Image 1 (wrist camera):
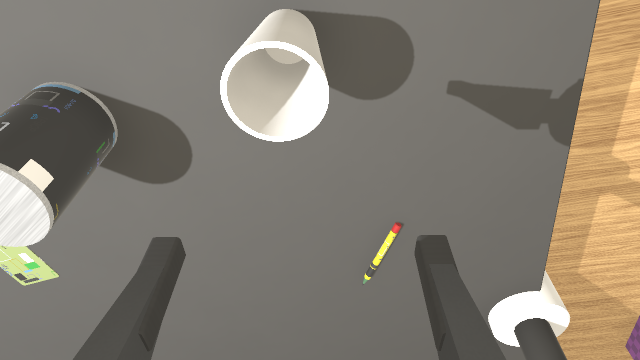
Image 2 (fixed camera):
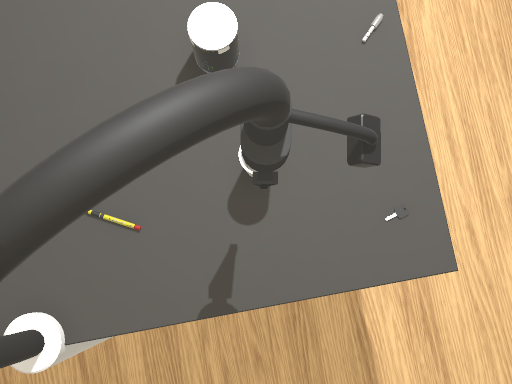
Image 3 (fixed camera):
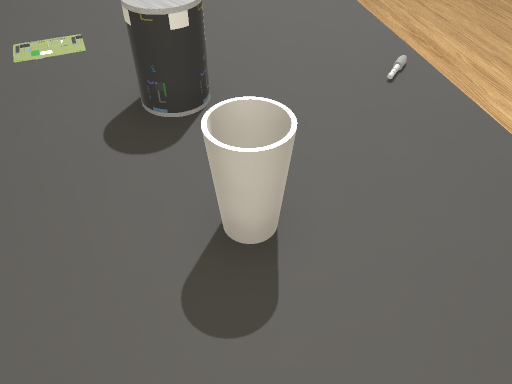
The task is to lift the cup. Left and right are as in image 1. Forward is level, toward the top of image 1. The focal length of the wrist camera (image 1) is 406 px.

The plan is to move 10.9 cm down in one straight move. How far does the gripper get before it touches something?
All the way

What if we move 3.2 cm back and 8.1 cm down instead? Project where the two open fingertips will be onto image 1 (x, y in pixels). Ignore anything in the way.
(238, 176) and (379, 174)

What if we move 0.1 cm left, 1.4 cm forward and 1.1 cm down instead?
(179, 193) and (411, 191)

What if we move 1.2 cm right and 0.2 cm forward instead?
(218, 242) and (453, 240)

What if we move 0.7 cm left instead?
(163, 246) and (394, 244)

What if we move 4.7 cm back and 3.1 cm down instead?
(223, 268) and (388, 267)

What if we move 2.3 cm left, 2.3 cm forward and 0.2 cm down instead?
(91, 188) and (345, 186)

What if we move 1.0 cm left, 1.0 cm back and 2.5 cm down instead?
(181, 216) and (375, 215)

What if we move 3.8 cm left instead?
(69, 246) and (297, 244)
